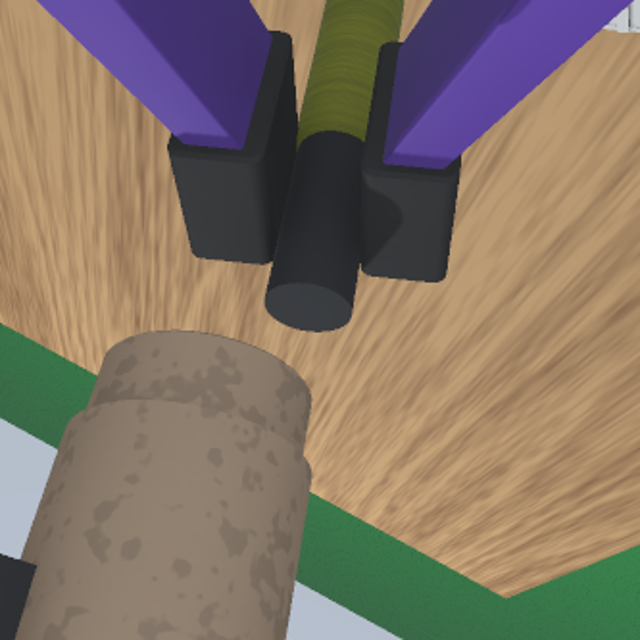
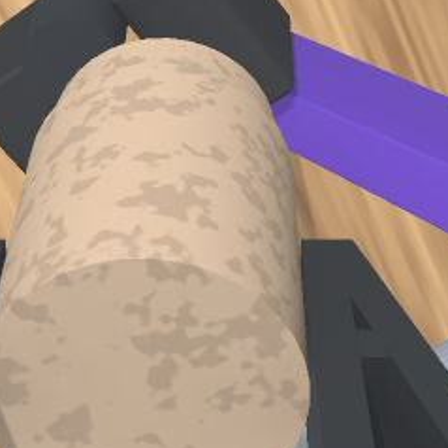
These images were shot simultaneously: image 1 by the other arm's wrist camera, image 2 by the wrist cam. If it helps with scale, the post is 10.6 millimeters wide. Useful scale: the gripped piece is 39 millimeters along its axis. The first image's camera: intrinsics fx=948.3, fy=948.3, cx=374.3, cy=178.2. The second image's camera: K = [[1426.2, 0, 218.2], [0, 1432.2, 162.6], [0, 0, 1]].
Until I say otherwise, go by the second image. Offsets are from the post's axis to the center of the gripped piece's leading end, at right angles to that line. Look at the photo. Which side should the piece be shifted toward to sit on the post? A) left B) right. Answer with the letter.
A
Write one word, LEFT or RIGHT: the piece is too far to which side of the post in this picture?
RIGHT
